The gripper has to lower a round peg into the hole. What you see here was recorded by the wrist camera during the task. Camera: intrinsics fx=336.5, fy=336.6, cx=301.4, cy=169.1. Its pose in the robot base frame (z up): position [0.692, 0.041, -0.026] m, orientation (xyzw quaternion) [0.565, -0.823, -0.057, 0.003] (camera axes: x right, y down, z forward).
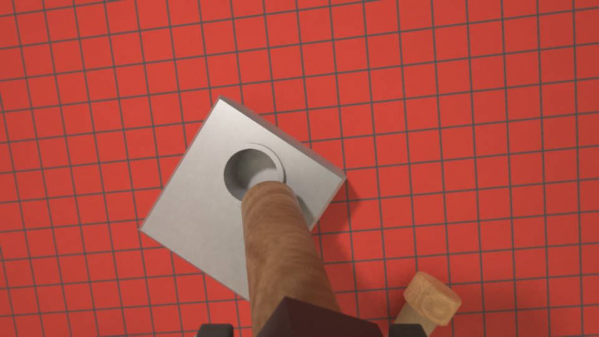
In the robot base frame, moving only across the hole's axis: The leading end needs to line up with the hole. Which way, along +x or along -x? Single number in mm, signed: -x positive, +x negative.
-13.1
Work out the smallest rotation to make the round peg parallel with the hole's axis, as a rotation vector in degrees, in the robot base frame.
[-7, 23, 0]
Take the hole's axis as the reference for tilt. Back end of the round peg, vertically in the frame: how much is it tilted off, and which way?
19°, down
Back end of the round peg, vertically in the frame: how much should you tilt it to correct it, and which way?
19°, up
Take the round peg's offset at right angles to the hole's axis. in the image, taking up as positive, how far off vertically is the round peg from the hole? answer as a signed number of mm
-10.5 mm
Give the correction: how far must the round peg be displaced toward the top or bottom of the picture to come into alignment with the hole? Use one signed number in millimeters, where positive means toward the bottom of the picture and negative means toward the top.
-10.5 mm
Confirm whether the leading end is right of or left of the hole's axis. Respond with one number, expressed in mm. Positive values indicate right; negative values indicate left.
9.2
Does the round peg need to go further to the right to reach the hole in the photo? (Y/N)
N
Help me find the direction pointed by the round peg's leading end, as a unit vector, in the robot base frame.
[0.40, 0.13, -0.91]
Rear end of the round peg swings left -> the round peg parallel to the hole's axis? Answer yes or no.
Yes
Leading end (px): (269, 205)
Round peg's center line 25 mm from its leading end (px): (278, 245)
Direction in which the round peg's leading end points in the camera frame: [-0.21, -0.41, 0.89]
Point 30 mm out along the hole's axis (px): (231, 186)
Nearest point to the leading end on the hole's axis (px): (245, 178)
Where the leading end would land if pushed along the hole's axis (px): (272, 201)
